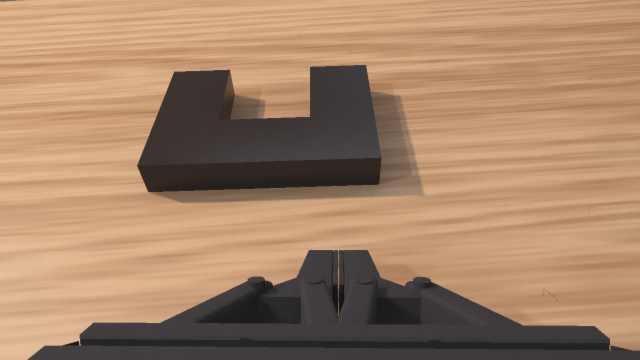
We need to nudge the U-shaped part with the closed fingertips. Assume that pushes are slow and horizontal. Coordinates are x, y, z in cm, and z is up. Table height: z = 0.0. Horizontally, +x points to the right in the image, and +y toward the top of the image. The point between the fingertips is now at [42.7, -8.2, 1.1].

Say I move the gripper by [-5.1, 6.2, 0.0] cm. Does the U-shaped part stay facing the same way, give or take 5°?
No

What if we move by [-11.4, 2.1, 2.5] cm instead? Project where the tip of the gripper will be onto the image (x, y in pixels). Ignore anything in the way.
[0, 174]

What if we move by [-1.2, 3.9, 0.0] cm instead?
[306, 182]
